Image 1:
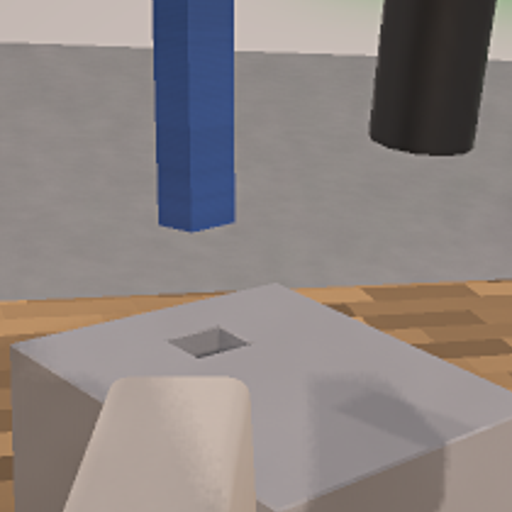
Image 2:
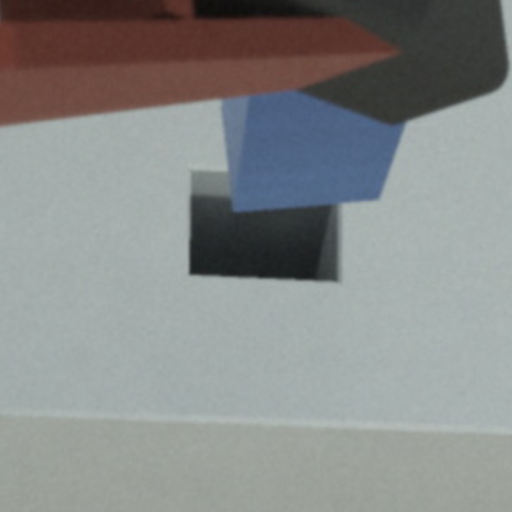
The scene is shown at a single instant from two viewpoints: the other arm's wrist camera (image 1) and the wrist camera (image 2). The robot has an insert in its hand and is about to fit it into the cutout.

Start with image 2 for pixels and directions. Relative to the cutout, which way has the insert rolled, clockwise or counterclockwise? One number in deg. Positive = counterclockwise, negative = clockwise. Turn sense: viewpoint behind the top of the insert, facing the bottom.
8

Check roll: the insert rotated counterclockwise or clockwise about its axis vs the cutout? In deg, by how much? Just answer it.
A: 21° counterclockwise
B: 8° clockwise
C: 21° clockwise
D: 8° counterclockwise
D

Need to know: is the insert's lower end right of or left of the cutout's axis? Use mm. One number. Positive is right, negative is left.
1.7

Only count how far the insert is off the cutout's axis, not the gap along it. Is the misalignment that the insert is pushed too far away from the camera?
No

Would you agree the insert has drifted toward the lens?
Yes

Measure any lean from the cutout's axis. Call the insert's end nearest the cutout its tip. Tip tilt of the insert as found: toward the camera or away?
As found, the tip is tilted 6° away from the camera.
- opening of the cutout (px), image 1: (209, 341)
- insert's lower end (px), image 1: (197, 224)
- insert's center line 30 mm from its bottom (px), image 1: (193, 30)
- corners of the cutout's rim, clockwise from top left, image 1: (165, 339), (219, 326), (252, 343), (198, 357)
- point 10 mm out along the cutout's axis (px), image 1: (212, 285)
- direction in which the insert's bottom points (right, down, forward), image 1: [-0.04, 0.92, 0.38]
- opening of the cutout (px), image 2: (264, 224)
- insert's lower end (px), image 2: (300, 154)
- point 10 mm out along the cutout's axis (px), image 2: (272, 171)
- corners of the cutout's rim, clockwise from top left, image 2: (190, 168), (338, 175), (338, 280), (188, 273)
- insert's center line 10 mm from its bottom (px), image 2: (311, 104)
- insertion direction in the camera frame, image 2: [-0.14, 0.21, 0.97]
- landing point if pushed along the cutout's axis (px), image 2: (280, 261)
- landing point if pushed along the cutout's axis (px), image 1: (191, 336)
